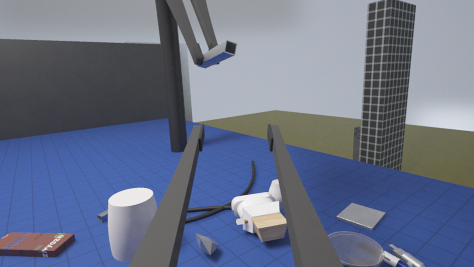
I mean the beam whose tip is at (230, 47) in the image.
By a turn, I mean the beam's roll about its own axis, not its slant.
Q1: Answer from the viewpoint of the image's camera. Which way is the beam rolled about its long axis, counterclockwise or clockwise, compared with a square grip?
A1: Clockwise
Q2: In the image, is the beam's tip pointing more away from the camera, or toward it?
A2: Toward
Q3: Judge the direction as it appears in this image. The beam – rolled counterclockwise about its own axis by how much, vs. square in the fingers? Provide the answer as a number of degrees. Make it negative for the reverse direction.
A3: -16
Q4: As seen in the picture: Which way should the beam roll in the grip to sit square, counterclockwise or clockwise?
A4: Counterclockwise
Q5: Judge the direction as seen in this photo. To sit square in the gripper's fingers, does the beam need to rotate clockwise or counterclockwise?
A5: Counterclockwise
